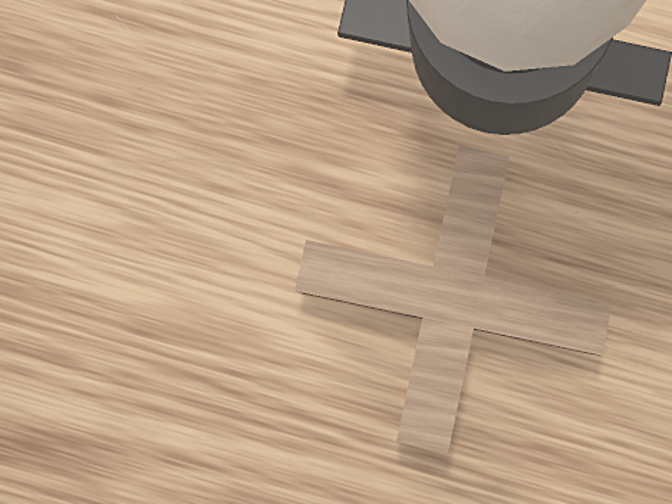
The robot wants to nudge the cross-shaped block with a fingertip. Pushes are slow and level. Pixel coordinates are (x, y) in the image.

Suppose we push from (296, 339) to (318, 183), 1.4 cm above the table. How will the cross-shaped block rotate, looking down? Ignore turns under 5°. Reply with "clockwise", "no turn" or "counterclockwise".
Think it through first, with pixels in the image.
In the image, it goes mostly up.
The center of mass is at (453, 298).
The push's line passes left of the center of mass.
Pushing up, left of the center of mass, turns it clockwise.
Answer: clockwise
